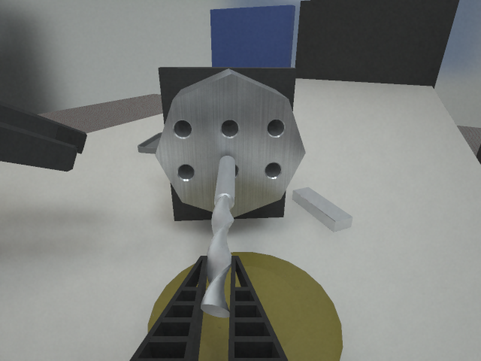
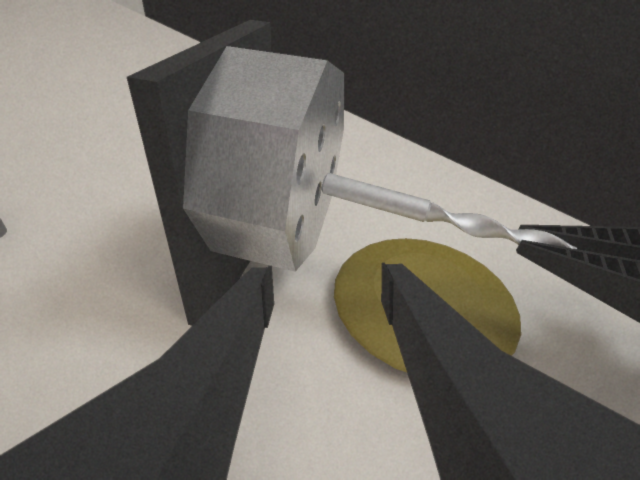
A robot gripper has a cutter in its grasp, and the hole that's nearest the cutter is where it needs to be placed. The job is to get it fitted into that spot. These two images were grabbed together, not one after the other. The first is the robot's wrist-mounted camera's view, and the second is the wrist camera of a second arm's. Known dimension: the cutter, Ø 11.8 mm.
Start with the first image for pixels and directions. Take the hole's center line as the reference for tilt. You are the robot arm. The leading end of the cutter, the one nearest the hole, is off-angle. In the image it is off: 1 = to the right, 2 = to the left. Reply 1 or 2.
1
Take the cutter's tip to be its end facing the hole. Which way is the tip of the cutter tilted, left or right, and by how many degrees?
Right, 4.1 degrees
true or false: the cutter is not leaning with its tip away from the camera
true
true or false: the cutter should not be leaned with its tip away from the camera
false
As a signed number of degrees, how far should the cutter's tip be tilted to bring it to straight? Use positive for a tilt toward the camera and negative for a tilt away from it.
-2.1°
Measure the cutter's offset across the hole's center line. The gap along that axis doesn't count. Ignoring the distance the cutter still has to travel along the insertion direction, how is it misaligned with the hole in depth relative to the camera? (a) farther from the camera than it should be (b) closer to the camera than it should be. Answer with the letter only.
b
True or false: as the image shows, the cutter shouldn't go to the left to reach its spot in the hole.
True
